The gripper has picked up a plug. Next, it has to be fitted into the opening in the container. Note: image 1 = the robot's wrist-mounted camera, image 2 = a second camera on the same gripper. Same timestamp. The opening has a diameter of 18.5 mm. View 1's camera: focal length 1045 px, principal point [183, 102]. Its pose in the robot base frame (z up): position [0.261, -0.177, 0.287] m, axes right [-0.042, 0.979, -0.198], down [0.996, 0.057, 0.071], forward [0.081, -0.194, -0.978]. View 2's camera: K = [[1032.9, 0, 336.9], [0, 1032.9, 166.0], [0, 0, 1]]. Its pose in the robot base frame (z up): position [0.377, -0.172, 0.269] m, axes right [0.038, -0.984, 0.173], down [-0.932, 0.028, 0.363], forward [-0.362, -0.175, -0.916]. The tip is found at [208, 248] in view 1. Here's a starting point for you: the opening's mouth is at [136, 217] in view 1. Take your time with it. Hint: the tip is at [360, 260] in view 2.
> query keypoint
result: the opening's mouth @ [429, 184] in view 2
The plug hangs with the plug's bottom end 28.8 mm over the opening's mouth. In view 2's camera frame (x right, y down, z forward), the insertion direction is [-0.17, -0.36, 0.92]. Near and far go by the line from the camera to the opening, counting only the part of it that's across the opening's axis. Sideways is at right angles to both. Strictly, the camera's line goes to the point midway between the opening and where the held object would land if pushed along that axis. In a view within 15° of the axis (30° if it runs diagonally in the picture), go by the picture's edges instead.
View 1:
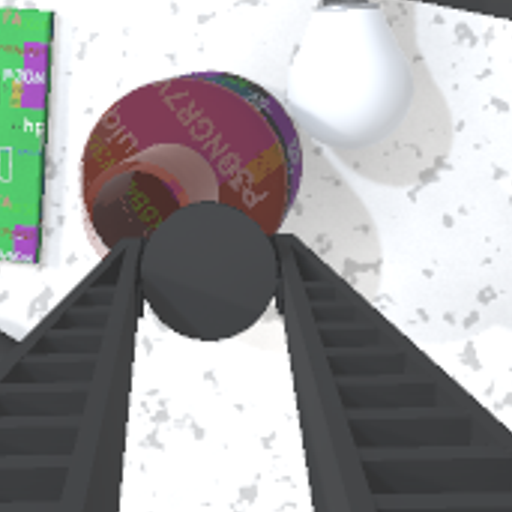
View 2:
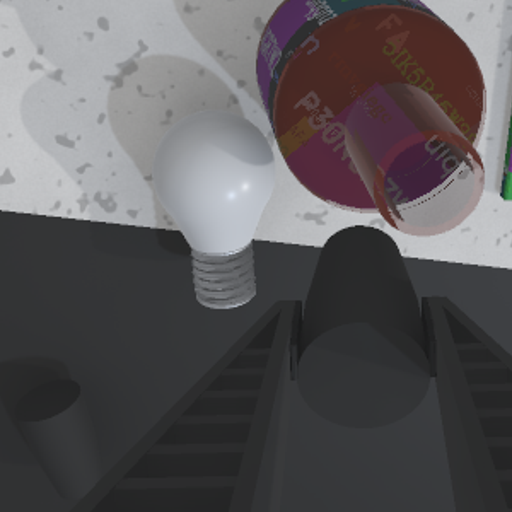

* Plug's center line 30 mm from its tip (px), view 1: [208, 271]
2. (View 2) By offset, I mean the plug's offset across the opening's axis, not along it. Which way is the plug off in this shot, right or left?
It's off to the left.
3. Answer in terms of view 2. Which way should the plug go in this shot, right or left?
It should go right.
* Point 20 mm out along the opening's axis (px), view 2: [457, 226]
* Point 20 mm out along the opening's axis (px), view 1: [110, 236]
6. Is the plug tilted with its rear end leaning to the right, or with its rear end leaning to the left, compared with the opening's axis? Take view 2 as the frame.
Left
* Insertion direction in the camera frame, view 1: [0.20, -0.07, 0.98]
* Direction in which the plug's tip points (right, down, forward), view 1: [0.02, 0.03, 1.00]
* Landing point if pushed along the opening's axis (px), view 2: [331, 194]
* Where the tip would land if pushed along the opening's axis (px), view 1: [234, 217]
